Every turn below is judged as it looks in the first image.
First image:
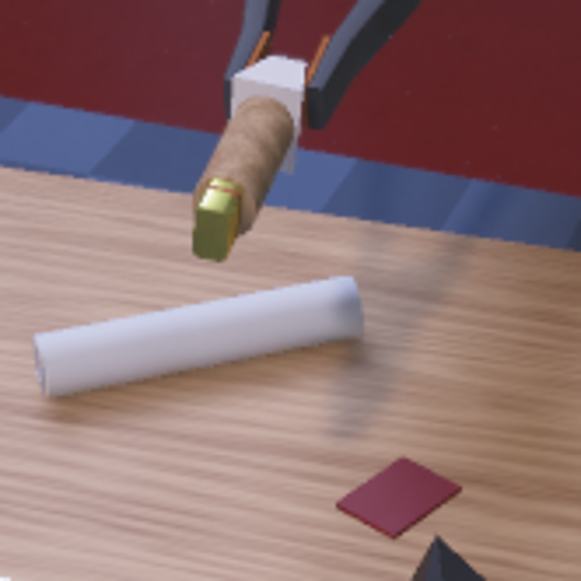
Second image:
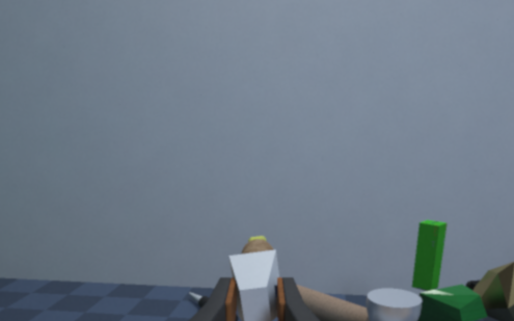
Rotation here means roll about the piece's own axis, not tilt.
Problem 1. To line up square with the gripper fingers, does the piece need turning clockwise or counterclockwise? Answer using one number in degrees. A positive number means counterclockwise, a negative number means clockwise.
7
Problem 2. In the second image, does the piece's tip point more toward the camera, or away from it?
away
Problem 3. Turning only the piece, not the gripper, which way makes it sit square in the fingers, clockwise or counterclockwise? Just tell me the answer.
counterclockwise
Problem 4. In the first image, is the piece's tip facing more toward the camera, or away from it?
toward
